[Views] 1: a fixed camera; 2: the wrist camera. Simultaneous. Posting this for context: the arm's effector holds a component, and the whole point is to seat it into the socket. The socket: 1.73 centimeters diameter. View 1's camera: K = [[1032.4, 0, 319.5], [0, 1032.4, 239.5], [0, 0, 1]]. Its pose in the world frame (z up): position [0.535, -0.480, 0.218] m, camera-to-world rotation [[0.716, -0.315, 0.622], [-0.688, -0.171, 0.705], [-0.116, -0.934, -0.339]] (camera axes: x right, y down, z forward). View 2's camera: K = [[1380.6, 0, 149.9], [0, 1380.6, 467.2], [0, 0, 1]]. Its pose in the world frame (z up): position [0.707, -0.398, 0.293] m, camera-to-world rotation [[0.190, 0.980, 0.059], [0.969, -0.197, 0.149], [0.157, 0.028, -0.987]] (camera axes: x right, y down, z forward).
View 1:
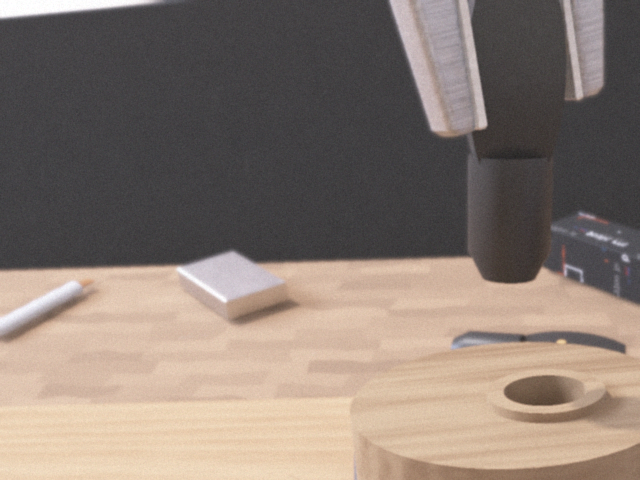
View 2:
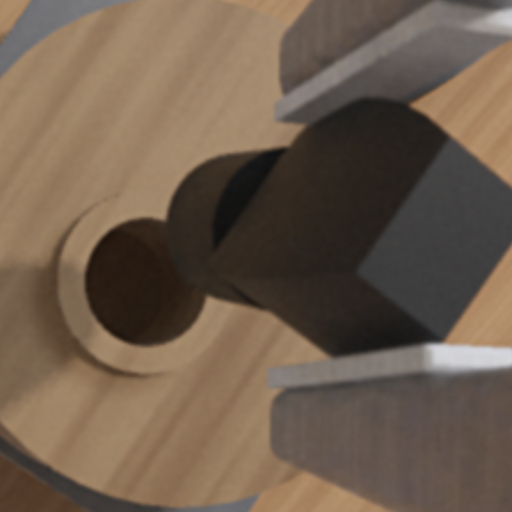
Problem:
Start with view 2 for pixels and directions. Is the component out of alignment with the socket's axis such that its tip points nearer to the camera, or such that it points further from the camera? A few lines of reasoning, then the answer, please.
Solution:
Tip at (222, 227)
50 mm back along its center line: (391, 237)
If it were straight, that would be at (411, 183)
The difference has a component of 25.9 px nearer to the camera
At about 11.31 px/mm, that's 25.9 / 11.31 = 2.3 mm
Its back end leans asin(2.3 / 50) = 3° that way, so its tip points further from the camera
Answer: further

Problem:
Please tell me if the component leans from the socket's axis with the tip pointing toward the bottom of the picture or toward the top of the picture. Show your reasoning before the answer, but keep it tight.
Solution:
Tip at (222, 227)
50 mm back along its center line: (391, 237)
If it were straight, that would be at (411, 183)
The difference has a component of 49.1 px toward the bottom of the picture
At about 12.41 px/mm, that's 49.1 / 12.41 = 4.0 mm
Its back end leans asin(4.0 / 50) = 5° that way, so its tip points toward the top of the picture
Answer: up

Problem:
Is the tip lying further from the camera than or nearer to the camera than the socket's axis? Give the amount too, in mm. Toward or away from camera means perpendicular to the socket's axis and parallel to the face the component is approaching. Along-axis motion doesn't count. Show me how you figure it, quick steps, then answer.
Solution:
View 2: tip at (222, 227), socket at (147, 282)
View 1: tip at (508, 277), socket at (544, 390)
Let g be the gap along the axis, d the offset away from view 2's camera, and s the offset downward in view 2
s ≈ -5.1 mm
In view 2 it looks 9.5 mm out along the axis: 0.26 g + 0.96 d + 0.05 s = 9.5
In view 1 it looks 22.9 mm out along the axis: 0.93 g + 0.22 d + 0.3 s = 22.9
Solving: g = 25.5 mm, d = 3.3 mm
Answer: 3.3 mm further

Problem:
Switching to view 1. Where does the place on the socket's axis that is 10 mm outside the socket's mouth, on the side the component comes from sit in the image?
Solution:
(541, 344)

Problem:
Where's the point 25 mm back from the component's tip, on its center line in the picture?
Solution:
(510, 154)

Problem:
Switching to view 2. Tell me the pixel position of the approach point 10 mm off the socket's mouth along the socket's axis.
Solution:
(167, 280)

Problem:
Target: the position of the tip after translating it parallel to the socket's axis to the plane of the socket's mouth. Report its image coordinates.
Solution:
(163, 240)

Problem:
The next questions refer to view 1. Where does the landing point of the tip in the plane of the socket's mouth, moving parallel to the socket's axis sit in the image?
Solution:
(517, 394)

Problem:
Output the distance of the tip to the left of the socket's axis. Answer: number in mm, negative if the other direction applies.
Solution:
5.7

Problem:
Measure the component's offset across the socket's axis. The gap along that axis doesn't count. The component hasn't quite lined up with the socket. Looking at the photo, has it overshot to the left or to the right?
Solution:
It has overshot to the left.
